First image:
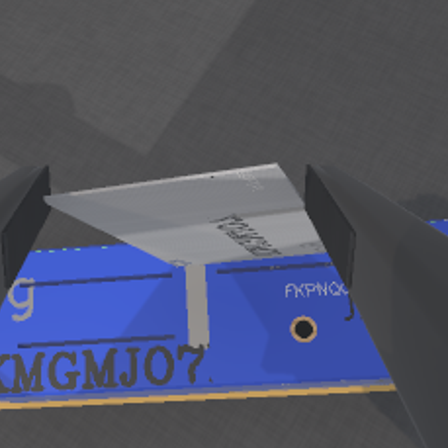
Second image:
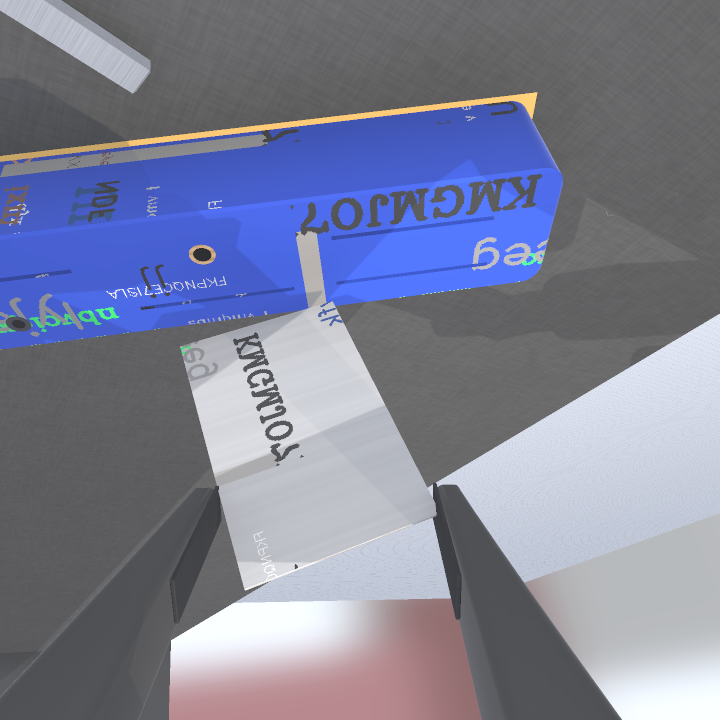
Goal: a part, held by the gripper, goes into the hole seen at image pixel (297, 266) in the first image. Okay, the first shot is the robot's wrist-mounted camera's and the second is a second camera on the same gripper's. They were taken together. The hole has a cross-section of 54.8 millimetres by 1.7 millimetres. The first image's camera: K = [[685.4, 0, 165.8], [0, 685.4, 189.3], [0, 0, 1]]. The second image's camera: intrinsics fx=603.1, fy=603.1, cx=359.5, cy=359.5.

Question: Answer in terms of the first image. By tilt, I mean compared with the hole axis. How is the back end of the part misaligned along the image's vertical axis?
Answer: Tilted down
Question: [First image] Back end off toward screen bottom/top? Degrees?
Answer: Toward screen bottom, 2°
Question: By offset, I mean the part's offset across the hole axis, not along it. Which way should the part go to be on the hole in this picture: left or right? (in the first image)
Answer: right
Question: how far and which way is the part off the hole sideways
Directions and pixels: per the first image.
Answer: 14 mm left
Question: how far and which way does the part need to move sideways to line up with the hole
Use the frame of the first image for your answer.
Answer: 14 mm right
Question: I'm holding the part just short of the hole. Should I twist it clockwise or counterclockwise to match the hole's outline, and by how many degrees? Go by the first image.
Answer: Counterclockwise, 2 degrees.
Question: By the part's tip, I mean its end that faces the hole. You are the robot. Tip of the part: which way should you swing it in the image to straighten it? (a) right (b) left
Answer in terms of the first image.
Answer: b
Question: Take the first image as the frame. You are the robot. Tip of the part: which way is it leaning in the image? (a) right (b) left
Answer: a
